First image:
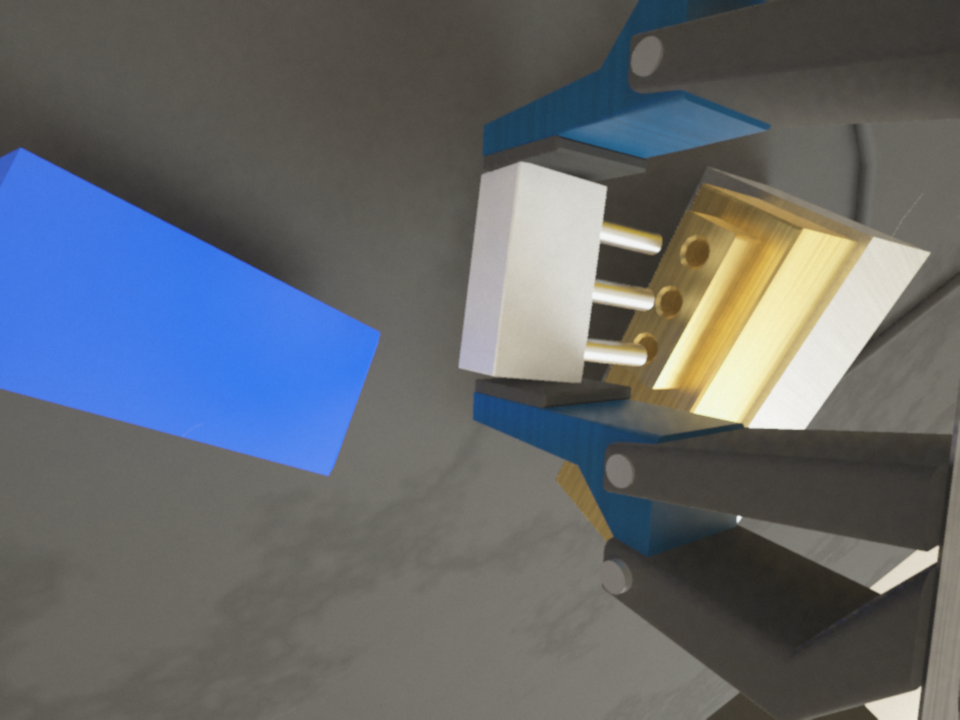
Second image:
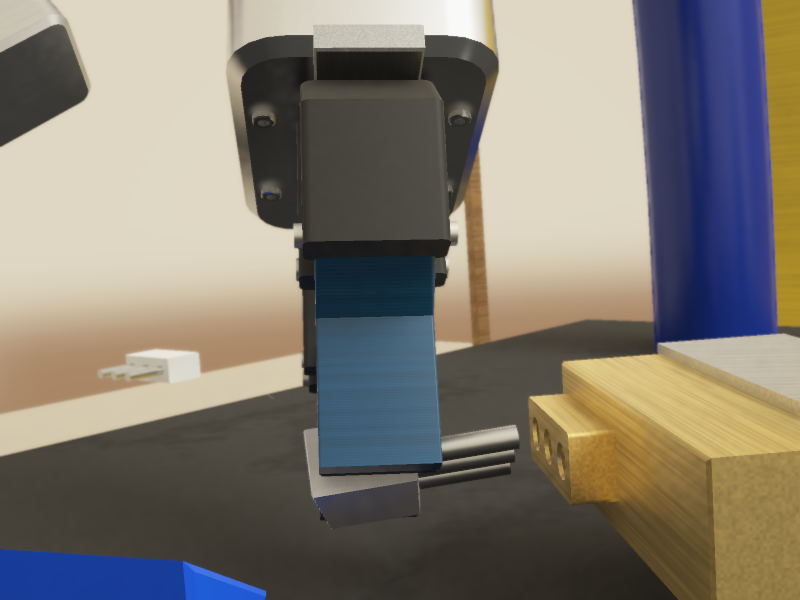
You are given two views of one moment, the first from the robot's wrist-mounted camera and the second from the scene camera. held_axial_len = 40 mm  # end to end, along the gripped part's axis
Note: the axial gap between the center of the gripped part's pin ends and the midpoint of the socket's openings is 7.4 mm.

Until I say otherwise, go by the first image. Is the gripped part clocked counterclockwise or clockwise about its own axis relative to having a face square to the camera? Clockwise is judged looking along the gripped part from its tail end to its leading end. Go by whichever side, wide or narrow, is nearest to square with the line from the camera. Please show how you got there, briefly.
Across its leading end, its midline runs from (637, 365) to (654, 233)
Square to the camera, that would run from (631, 363) to (661, 233)
So it's rolled about 7° counterclockwise
So: Counterclockwise
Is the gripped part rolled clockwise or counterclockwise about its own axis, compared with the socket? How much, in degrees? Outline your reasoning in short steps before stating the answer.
Across its leading end, its midline runs from (637, 365) to (654, 233)
Matched to the socket, that would run from (617, 355) to (677, 238)
So it's rolled about 27° counterclockwise
So: Counterclockwise, 27°
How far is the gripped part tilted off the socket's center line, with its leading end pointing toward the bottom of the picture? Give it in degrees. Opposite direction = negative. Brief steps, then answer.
Leading end at (645, 299)
30 mm back along its center line: (533, 279)
If it were straight, that would be at (538, 289)
The difference has a component of 9.5 px toward the top of the picture
At about 5.37 px/mm, that's 9.5 / 5.37 = 1.8 mm
Its tail end leans asin(1.8 / 30) = 3° that way, so its leading end points toward the bottom of the picture
So: 3
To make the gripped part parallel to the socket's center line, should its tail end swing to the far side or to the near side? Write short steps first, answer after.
If it were straight, the gripped part would be seen about 40° from end-on
It's seen about 45° from end-on
Its tail end leans 45 - 40 = 5° to the far side, so its leading end points to the near side
So: Near side
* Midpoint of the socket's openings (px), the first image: (668, 302)
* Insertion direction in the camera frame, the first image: [0.83, 0.01, 0.55]
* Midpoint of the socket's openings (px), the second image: (548, 446)
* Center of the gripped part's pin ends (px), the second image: (512, 450)
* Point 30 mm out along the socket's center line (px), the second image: (402, 458)
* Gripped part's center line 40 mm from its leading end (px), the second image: (319, 482)
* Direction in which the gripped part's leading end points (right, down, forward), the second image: [0.99, -0.16, 0.03]
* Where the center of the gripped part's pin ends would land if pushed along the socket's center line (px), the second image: (548, 447)
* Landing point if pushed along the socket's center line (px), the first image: (668, 302)
